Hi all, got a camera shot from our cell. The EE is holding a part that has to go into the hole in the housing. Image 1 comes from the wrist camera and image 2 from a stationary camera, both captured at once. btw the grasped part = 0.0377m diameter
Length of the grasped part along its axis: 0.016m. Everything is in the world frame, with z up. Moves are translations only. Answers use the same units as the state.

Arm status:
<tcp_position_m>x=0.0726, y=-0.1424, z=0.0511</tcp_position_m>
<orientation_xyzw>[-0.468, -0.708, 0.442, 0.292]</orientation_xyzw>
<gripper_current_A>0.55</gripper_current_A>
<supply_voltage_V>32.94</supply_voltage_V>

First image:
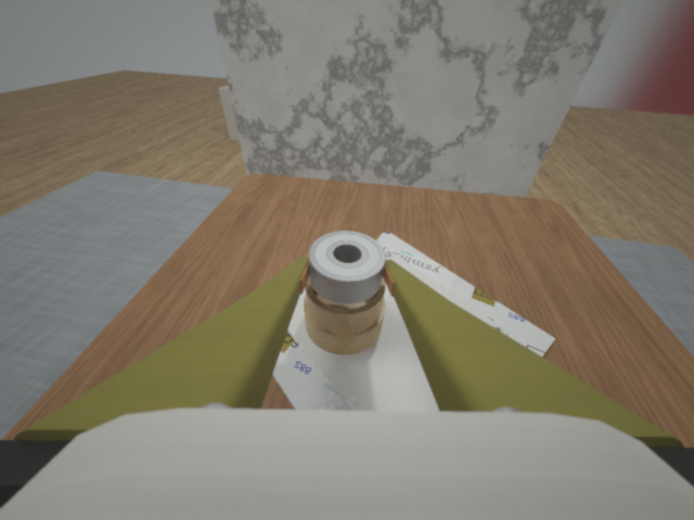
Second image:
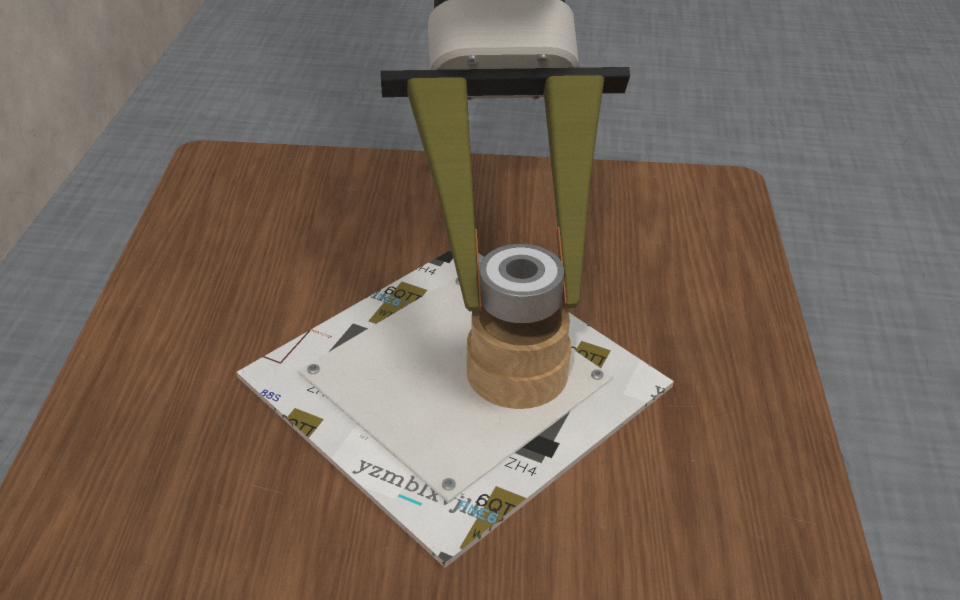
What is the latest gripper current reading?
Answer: 0.55 A
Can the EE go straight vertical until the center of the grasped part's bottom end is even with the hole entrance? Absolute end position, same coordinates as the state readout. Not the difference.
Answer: x=0.0726, y=-0.1424, z=0.0420
